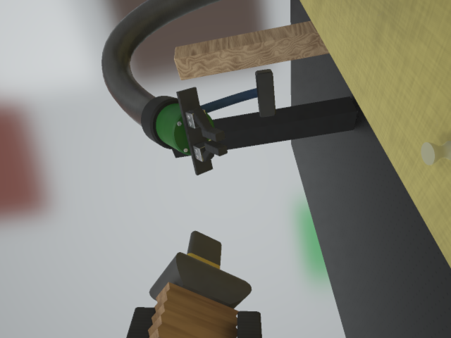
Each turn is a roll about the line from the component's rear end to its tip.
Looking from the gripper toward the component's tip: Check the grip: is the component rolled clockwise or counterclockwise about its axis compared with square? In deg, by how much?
31.5 deg clockwise
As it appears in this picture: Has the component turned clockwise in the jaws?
yes
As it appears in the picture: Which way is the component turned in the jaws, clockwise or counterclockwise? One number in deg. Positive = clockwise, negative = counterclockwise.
31.5
